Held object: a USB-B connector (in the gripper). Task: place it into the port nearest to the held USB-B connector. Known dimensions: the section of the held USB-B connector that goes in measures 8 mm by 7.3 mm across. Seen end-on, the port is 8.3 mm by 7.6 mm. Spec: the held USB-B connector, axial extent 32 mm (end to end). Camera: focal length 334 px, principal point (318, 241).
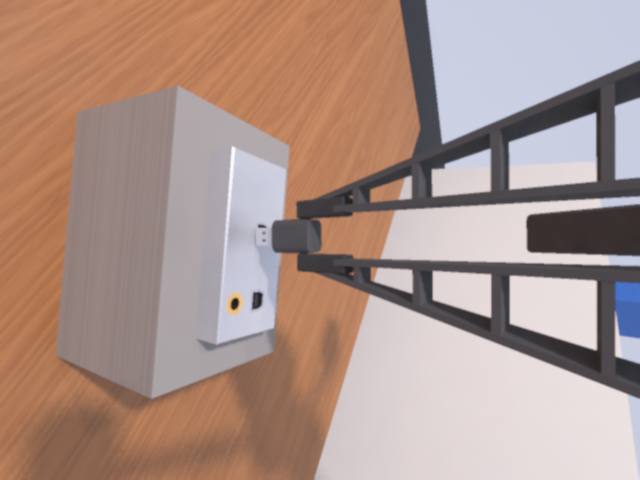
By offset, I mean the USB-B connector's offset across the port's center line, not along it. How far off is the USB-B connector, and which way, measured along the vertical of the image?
1.7 mm toward the bottom

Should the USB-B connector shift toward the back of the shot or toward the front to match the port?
Toward the back

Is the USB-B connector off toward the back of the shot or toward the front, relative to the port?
Toward the front

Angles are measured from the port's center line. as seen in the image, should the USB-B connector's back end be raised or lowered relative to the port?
it should be lowered.

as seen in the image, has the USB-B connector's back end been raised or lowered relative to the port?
it's been raised.

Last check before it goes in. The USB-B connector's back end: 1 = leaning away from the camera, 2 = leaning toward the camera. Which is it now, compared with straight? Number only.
2
